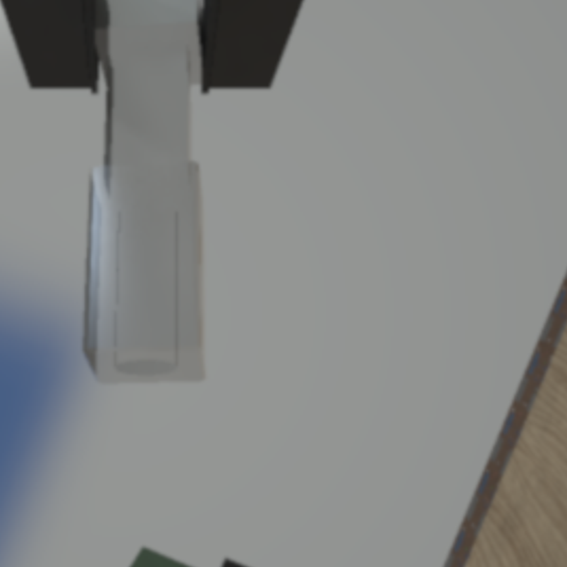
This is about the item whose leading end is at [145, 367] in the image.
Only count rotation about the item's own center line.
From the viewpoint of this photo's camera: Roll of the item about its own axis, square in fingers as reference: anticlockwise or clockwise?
anticlockwise
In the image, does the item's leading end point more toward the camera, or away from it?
toward
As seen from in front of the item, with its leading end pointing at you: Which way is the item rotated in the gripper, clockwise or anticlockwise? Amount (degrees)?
anticlockwise, 7°
